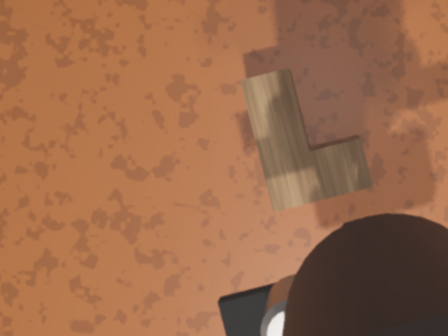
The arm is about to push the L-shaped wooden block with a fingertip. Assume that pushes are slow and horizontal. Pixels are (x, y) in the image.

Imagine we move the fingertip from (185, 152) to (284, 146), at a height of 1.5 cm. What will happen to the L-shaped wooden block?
It slides along with almost no turn.
